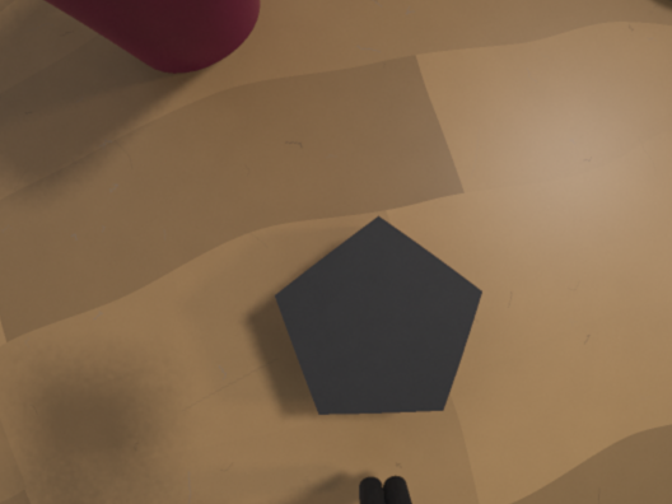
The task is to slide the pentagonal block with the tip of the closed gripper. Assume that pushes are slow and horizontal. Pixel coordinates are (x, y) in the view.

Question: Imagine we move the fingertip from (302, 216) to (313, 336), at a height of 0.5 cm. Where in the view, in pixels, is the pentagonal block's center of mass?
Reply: (378, 322)

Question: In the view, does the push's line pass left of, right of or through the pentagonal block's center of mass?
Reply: Left of it

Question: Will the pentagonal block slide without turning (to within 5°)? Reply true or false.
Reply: false
